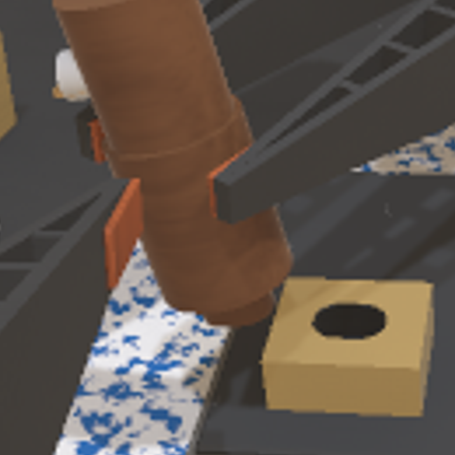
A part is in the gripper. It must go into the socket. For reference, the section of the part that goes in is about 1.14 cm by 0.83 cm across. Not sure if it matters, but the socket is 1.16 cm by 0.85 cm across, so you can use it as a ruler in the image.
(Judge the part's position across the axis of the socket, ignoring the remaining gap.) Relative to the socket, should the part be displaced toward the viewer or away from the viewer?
Away from the viewer
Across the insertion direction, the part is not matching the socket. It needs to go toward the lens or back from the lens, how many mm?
Back from the lens, 4.9 mm.
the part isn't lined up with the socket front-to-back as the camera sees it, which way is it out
forward, toward the camera
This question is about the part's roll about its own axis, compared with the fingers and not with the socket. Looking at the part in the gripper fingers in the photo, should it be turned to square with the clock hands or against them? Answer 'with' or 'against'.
with
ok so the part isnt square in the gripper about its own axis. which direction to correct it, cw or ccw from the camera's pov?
cw
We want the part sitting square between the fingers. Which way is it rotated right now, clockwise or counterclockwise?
Right now it's rotated counterclockwise, by 26.4°.
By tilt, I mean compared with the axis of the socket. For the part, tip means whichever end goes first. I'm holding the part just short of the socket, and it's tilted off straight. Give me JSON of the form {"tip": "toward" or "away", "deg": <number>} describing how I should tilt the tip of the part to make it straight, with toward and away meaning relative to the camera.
{"tip": "away", "deg": 4.4}
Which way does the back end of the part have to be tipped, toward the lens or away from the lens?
Toward the lens
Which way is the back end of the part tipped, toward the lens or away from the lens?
Away from the lens
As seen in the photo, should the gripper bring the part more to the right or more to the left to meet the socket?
It should bring it more to the right.
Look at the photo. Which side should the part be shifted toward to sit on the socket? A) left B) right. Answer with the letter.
B
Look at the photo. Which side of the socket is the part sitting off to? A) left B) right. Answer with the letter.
A
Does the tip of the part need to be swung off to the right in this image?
No.
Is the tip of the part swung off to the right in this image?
Yes.
